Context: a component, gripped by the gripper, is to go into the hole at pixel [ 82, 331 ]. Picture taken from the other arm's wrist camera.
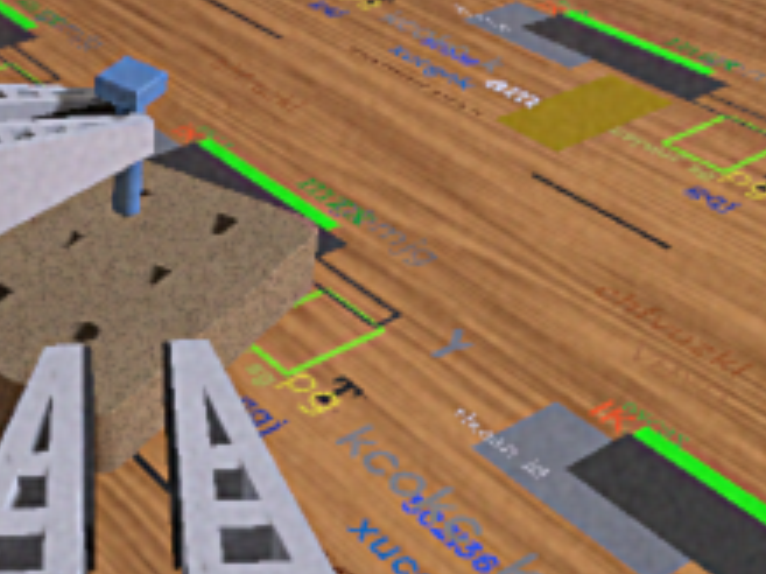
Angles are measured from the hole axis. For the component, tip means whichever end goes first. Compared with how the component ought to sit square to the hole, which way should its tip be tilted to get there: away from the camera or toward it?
Toward it

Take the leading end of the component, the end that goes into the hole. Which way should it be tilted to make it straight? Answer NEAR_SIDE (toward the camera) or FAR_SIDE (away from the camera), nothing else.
NEAR_SIDE

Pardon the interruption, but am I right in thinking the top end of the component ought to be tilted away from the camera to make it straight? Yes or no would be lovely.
Yes

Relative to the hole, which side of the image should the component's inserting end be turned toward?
Right

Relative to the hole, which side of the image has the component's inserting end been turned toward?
Left

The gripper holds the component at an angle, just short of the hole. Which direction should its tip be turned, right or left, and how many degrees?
Right, 2 degrees

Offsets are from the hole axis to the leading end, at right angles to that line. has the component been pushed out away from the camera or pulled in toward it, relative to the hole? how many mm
pushed out away from the camera, 4.1 mm

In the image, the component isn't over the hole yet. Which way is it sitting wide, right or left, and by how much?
Right, 11.6 mm

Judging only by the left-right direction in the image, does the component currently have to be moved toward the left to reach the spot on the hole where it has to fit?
Yes
